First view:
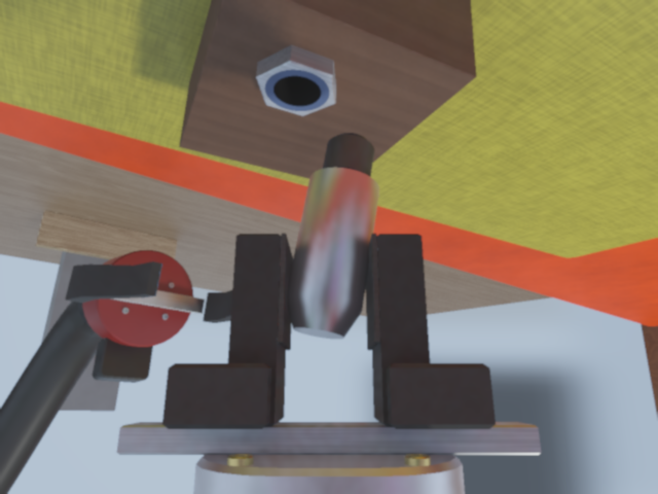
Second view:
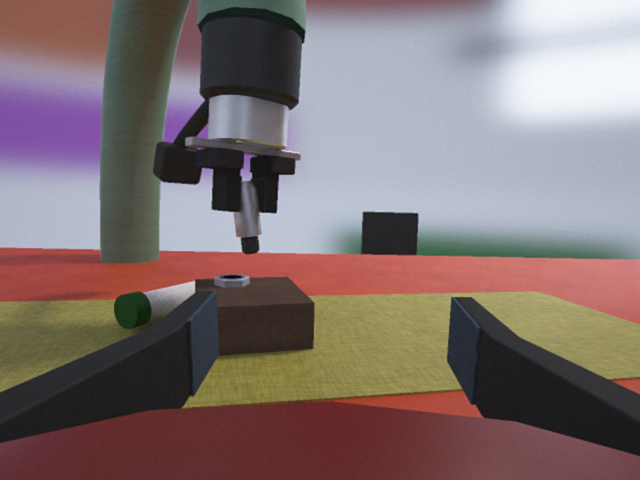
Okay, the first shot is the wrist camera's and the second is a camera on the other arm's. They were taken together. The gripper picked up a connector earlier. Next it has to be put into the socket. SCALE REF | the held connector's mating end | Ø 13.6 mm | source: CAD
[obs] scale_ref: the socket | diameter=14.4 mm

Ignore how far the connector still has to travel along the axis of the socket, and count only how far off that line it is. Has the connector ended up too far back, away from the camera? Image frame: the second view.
Yes
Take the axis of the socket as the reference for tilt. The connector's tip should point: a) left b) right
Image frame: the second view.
a
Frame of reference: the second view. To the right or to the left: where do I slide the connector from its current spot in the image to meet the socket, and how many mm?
To the left, 13.9 mm
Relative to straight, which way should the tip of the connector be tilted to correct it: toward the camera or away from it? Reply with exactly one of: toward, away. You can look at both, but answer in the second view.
toward
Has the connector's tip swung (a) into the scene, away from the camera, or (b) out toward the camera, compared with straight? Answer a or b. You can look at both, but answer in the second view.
a
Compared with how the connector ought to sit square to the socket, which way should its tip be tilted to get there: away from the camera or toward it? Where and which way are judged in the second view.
Toward it
